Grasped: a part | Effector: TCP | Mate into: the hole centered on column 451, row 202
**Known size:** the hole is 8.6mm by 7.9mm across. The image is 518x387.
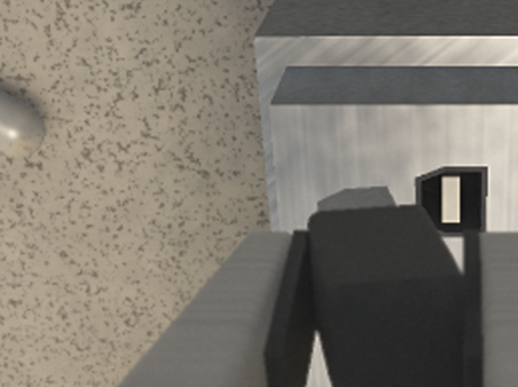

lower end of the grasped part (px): (353, 224)
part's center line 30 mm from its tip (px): (399, 340)
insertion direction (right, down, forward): [-0.01, -0.49, 0.87]
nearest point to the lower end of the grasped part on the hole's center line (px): (452, 298)
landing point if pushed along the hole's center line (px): (368, 137)
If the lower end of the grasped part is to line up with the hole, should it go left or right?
right
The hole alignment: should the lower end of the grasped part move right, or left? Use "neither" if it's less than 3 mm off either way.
right
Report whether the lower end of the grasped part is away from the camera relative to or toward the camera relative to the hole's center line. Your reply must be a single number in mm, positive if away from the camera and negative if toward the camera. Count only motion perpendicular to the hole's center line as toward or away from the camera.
-8.0
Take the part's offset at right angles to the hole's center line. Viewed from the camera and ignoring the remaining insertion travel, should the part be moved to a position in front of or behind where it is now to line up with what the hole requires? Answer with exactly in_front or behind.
behind
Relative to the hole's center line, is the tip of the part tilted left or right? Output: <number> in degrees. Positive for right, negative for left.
-11
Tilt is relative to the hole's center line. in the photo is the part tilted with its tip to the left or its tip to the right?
left
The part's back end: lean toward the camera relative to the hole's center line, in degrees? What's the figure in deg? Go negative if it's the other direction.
7
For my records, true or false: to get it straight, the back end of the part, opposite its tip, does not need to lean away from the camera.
False
